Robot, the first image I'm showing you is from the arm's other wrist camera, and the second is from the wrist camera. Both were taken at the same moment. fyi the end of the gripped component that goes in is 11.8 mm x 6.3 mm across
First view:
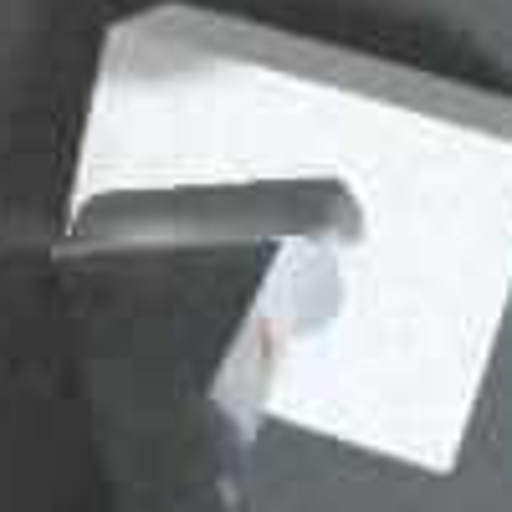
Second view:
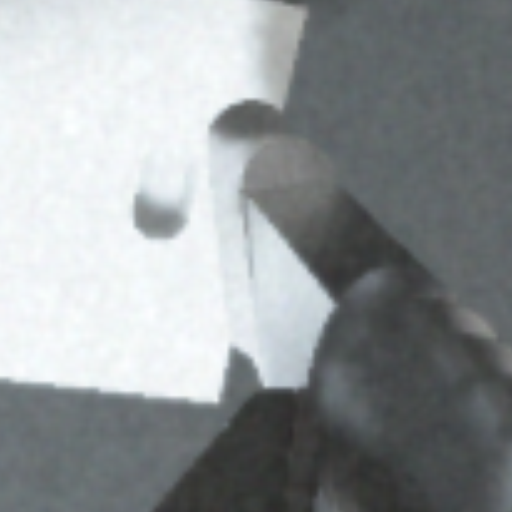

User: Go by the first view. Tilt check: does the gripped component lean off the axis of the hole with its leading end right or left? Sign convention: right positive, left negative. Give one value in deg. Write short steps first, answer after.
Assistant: Leading end at (227, 209)
30 mm back along its center line: (152, 328)
If it were straight, that would be at (132, 301)
The difference has a component of 20.6 px right
At about 12.08 px/mm, that's 20.6 / 12.08 = 1.7 mm
Its rear end leans asin(1.7 / 30) = 3° that way, so its leading end points left
Answer: -3
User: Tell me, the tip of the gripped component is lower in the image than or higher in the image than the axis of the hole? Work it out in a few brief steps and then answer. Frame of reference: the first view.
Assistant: Leading end at (227, 209), hole at (294, 191)
Gap along the axis ≈ 22.9 mm
Pushed straight in, it lands at (278, 160)
Its miss has a component of 29.0 px up in the image
Scale that way ≈ 8.59 px/mm
Offset = 29.0 / 8.59 = 3.4 mm
Answer: higher
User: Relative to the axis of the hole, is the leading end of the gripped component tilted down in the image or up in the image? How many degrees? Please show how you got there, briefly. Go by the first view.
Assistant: Leading end at (227, 209)
30 mm back along its center line: (152, 328)
If it were straight, that would be at (132, 301)
The difference has a component of 24.6 px down in the image
At about 11.89 px/mm, that's 24.6 / 11.89 = 2.1 mm
Its rear end leans asin(2.1 / 30) = 4° that way, so its leading end points up in the image
Answer: 4 deg up
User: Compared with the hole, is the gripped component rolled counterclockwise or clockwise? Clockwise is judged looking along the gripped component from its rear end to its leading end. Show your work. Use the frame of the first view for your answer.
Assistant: Across its leading end, its midline runs from (173, 213) to (282, 206)
Matched to the hole, that would run from (173, 194) to (281, 225)
So it's rolled about 20° counterclockwise
Answer: counterclockwise
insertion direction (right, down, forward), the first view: [0.34, -0.33, 0.88]
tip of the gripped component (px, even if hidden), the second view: (246, 216)
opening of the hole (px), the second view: (166, 190)
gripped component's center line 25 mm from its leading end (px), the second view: (306, 294)
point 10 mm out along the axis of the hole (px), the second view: (186, 208)
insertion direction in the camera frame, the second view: [-0.43, -0.28, 0.86]
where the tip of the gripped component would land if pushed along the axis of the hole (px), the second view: (192, 173)
